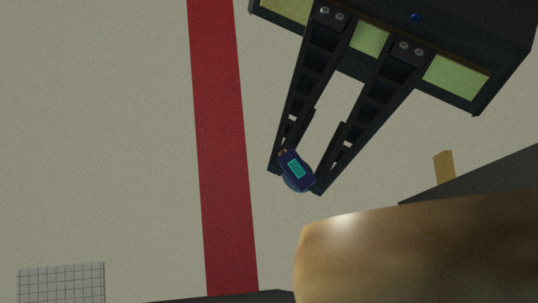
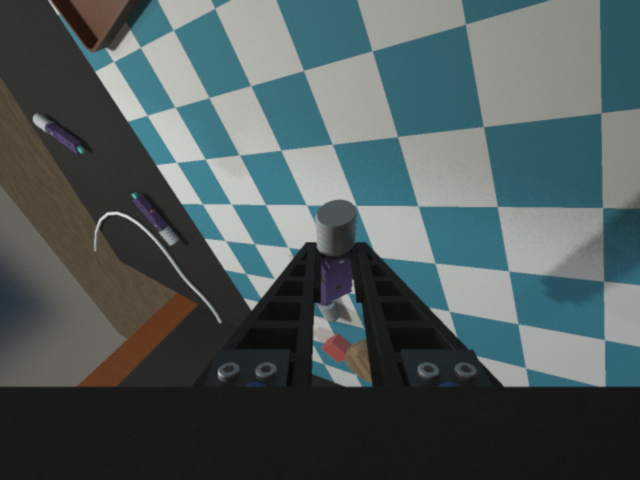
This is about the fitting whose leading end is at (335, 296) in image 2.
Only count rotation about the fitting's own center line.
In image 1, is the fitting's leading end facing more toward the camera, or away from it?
Toward
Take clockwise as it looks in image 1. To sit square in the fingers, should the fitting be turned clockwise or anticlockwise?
Anticlockwise
